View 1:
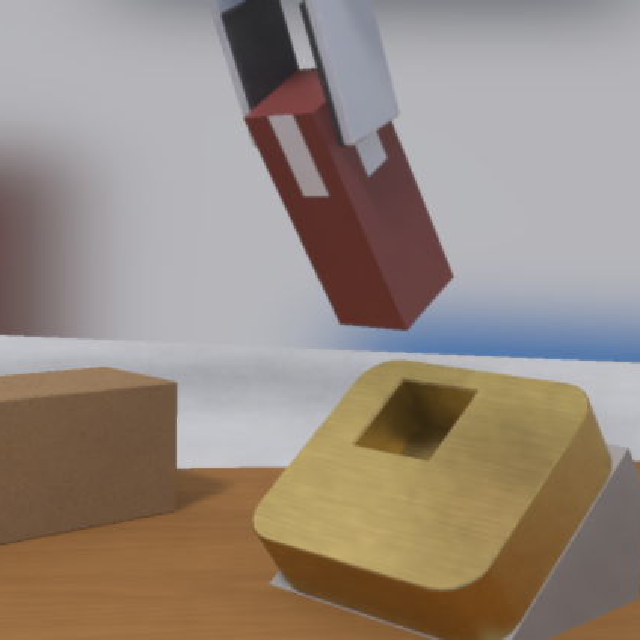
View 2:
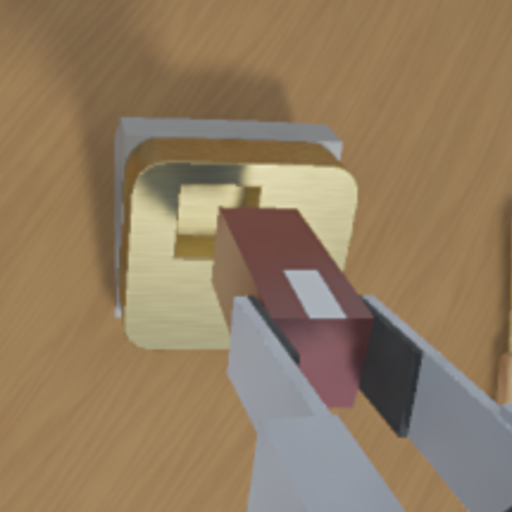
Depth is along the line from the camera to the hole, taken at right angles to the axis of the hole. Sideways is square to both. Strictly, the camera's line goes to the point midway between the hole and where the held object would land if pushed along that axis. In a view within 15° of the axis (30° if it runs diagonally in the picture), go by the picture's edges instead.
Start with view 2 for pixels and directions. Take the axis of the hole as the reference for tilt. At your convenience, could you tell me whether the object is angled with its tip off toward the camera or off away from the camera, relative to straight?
Away
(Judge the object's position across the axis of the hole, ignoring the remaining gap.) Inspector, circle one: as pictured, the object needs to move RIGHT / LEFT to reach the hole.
Left
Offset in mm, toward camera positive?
8.1 mm
